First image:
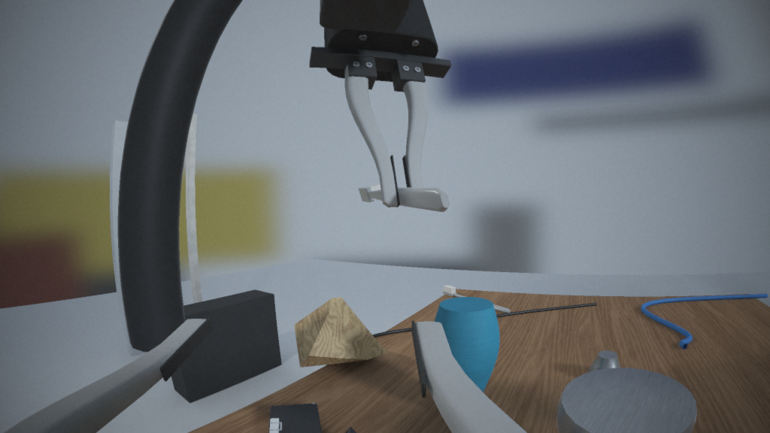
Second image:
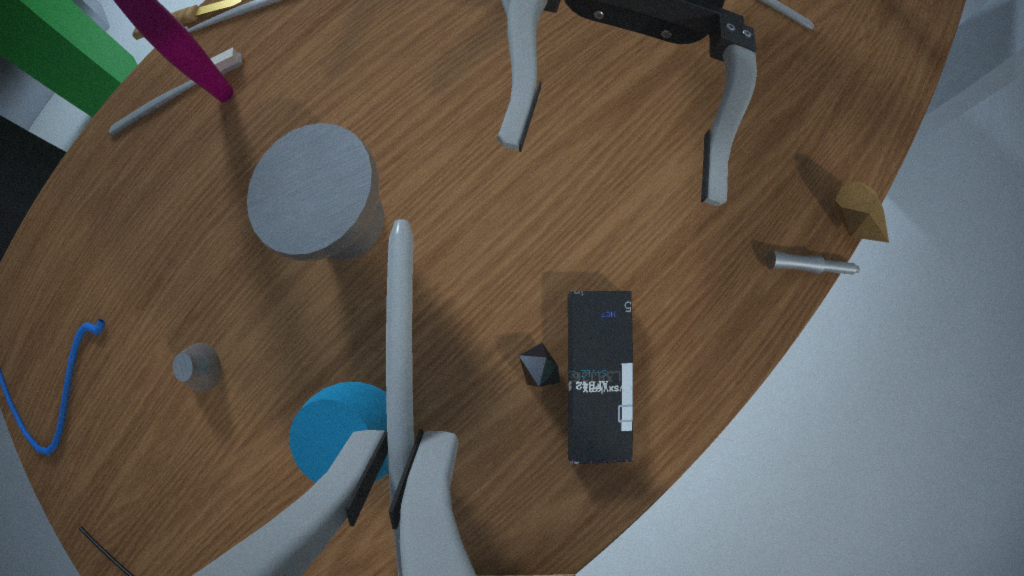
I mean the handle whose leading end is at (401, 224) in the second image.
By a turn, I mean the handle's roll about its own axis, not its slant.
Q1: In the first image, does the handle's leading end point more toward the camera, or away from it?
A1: toward
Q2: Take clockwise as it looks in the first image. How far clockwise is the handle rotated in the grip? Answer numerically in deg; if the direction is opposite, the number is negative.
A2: -17
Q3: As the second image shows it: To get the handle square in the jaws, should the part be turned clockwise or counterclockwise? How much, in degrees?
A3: 17 deg counterclockwise
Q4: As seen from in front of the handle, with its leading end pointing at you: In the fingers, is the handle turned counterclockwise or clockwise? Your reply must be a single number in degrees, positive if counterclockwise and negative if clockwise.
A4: 17
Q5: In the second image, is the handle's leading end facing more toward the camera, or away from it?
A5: away
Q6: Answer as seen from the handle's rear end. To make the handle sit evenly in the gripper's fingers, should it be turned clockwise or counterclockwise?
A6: counterclockwise
